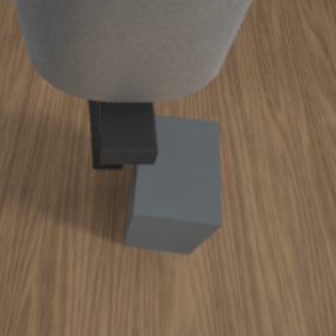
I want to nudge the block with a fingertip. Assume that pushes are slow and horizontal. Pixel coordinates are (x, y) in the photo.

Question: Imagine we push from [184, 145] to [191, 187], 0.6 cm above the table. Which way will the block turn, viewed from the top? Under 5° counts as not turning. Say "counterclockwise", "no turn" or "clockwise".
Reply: clockwise
